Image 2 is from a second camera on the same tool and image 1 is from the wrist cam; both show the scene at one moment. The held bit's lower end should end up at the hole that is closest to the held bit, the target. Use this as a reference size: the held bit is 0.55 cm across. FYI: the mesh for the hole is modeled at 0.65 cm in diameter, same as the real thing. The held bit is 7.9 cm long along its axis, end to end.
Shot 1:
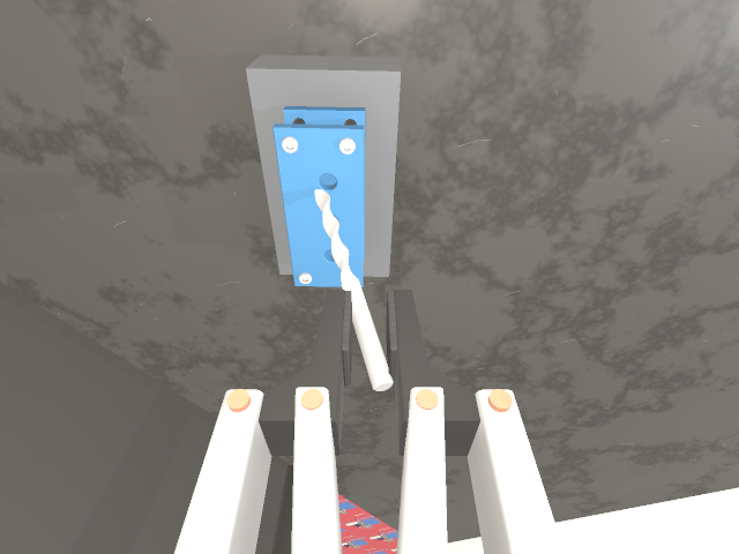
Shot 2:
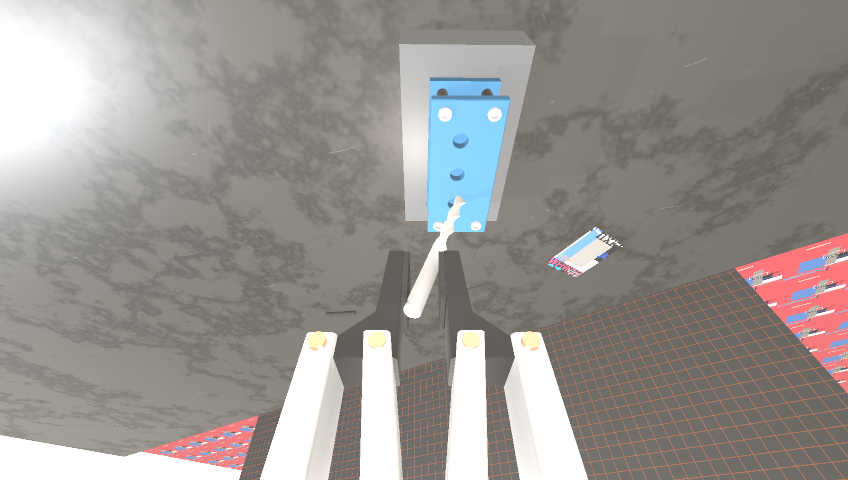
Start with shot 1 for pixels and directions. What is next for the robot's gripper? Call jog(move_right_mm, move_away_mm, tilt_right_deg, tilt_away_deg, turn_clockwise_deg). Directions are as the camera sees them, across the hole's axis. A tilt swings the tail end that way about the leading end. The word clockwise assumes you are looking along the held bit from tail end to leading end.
jog(1.5, -4.1, -20, -7, 0)
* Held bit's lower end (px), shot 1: (321, 192)
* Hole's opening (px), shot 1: (327, 182)
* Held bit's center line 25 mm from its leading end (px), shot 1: (336, 239)
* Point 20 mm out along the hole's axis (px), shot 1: (321, 210)
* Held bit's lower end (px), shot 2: (460, 199)
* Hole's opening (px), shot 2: (454, 203)
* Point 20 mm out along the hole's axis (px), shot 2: (458, 231)
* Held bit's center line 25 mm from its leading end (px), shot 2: (450, 224)
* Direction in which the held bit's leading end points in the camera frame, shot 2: [0.27, -0.52, 0.81]
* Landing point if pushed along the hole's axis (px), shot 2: (460, 198)
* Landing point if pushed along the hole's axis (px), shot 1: (321, 191)
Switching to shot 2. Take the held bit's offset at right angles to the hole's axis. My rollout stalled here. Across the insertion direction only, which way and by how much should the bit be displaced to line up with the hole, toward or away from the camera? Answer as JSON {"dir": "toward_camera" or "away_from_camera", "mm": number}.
{"dir": "away_from_camera", "mm": 3.0}
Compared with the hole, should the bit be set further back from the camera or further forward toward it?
Further back
